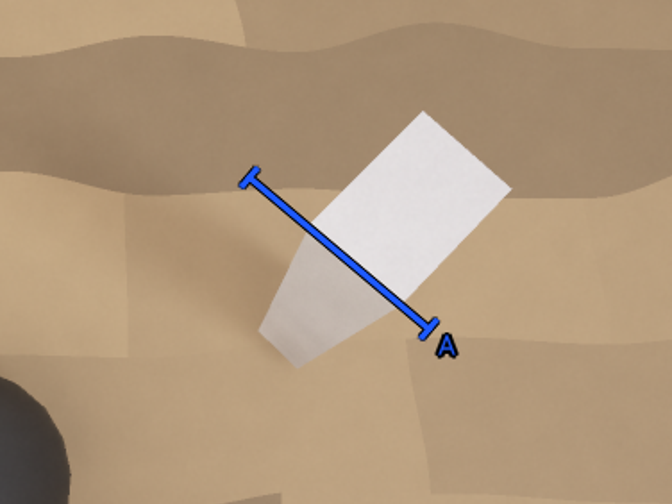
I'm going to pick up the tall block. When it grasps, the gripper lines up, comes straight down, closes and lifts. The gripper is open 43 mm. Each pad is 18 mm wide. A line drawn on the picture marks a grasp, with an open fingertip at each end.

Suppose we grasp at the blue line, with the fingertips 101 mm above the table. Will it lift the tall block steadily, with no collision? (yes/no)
yes
